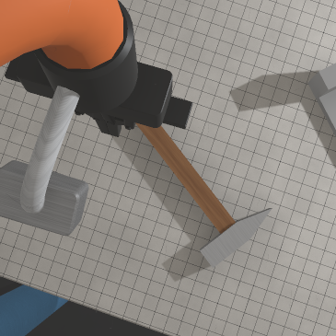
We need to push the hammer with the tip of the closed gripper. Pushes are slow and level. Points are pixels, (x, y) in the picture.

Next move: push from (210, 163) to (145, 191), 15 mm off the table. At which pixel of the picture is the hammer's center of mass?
(225, 229)

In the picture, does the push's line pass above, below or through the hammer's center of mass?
Above it

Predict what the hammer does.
It slides, and turns counterclockwise by about 35° (seen from above).
